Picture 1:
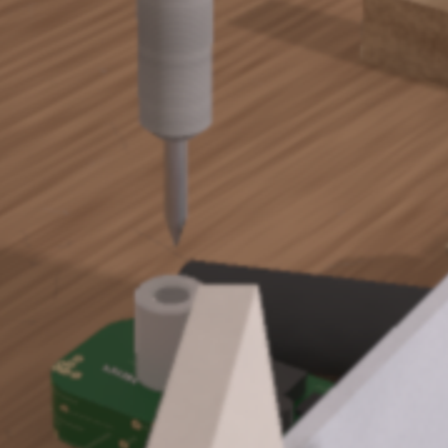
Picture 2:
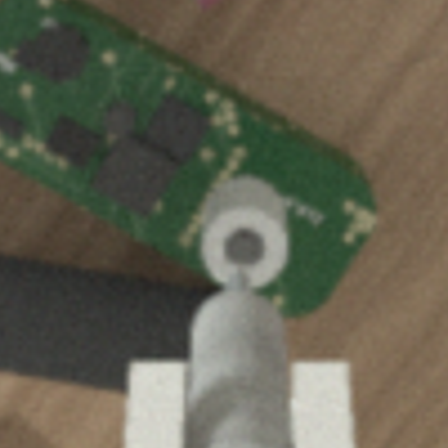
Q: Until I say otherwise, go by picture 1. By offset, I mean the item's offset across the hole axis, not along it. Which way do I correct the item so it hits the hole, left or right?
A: left

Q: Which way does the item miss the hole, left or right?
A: right
